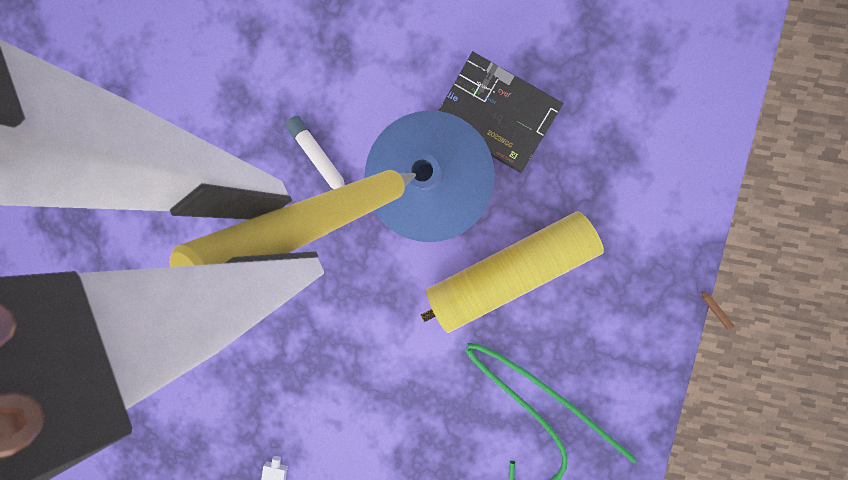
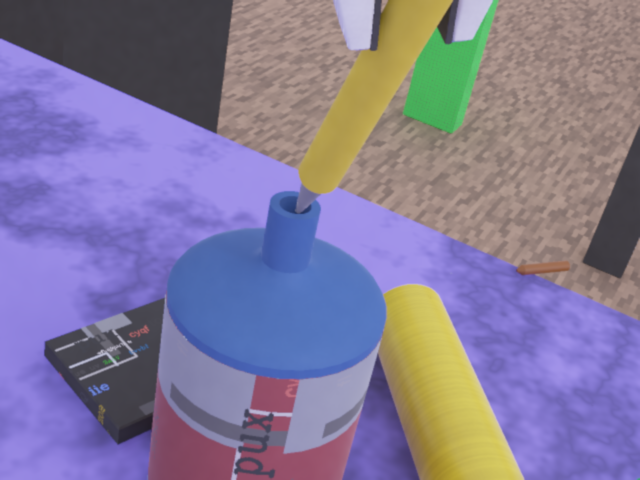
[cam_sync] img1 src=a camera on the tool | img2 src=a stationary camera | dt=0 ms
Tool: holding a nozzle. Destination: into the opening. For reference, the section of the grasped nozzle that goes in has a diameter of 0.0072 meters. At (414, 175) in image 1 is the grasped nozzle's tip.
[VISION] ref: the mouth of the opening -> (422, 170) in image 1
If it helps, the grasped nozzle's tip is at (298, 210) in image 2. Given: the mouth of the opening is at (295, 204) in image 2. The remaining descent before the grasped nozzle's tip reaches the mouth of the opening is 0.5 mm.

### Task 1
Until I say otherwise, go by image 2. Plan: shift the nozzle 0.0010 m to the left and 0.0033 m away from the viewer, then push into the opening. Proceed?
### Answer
No. Swing the nozzle's rear end 11° to the left and 24° away from the viewer, pivoting on its tip. Then make that move, and slide it straight in.
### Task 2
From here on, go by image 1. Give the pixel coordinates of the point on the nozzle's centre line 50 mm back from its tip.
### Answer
(328, 211)
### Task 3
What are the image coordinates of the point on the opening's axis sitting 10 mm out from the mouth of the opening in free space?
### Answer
(419, 167)
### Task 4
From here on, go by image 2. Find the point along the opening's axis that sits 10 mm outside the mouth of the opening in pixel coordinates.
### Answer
(301, 171)
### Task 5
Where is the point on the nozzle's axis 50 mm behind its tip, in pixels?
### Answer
(368, 90)
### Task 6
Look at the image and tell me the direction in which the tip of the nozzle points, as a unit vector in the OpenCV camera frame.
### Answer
[-0.31, 0.47, 0.83]
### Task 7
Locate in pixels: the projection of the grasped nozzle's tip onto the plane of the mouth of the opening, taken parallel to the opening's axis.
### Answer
(298, 212)
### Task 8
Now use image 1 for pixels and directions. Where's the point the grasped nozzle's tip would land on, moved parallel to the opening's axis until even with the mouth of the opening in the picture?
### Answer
(414, 175)
